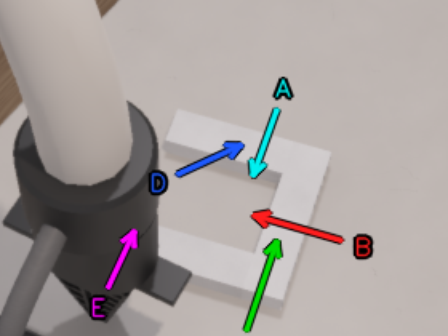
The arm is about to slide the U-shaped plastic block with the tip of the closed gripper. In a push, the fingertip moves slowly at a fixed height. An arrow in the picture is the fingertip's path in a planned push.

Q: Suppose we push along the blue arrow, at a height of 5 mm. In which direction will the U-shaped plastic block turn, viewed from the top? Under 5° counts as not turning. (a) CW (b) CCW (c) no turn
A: a

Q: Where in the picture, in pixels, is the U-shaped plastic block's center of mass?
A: (241, 210)

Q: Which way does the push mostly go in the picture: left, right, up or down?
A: right
